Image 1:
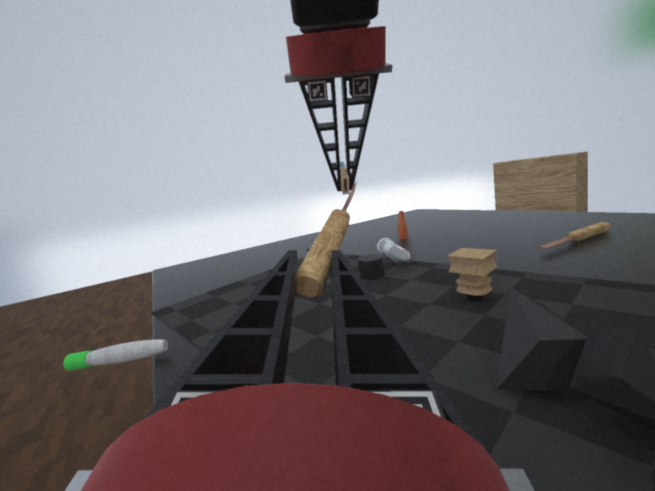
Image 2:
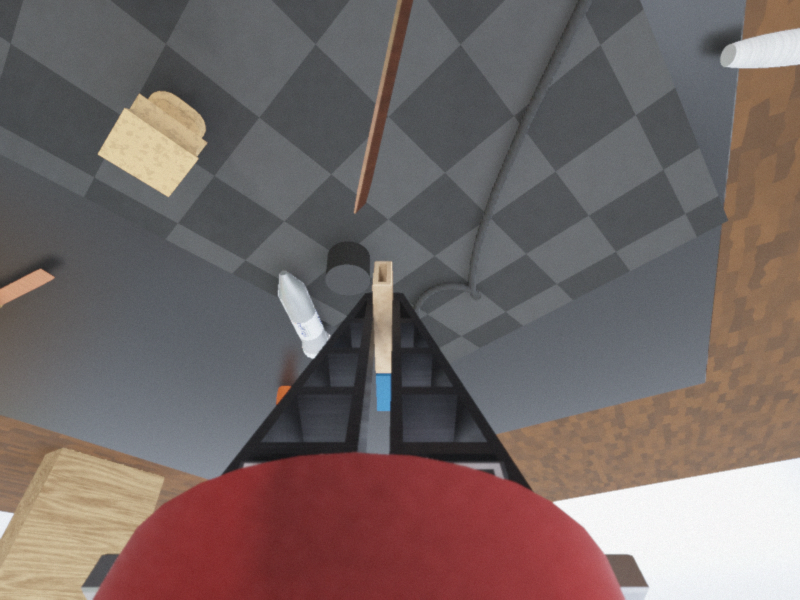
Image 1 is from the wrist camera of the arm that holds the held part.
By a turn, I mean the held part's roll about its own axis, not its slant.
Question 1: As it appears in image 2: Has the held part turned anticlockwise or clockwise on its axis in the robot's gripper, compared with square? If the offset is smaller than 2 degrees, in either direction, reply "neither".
clockwise
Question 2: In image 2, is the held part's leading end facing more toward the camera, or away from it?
away
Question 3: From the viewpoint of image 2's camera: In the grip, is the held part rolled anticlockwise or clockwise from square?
clockwise
